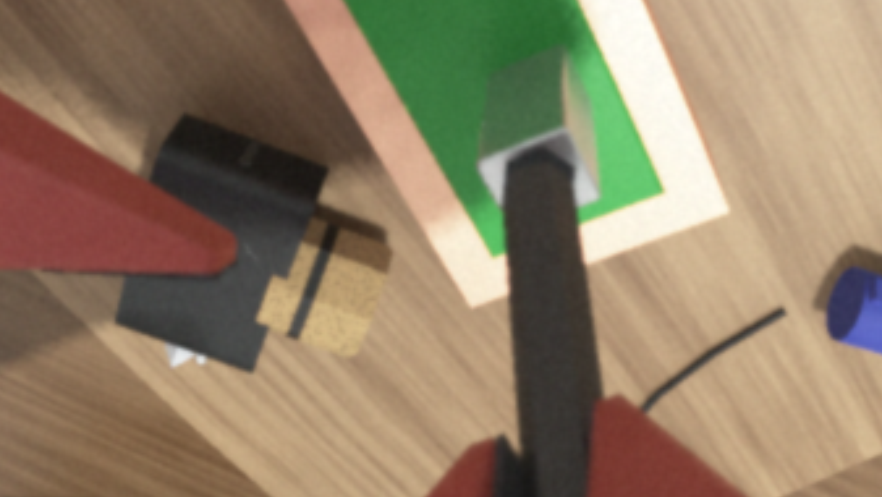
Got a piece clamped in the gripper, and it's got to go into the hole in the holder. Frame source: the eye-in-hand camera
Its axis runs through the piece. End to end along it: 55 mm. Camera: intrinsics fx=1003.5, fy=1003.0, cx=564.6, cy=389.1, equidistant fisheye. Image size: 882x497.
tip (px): [537, 189]
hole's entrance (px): [539, 182]
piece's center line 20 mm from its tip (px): [549, 299]
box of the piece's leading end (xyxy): [502, 163, 572, 215]
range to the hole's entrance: 13.8 cm
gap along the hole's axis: 0.27 cm
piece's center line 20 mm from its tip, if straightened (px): [536, 271]
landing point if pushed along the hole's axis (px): [537, 180]

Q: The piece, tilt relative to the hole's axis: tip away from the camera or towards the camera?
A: towards

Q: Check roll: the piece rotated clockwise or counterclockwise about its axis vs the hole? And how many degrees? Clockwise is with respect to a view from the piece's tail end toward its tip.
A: 12.3° clockwise

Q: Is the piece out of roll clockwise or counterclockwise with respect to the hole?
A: clockwise

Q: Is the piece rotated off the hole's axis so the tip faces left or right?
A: left

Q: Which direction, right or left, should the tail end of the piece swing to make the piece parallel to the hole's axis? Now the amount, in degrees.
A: 4.6° left
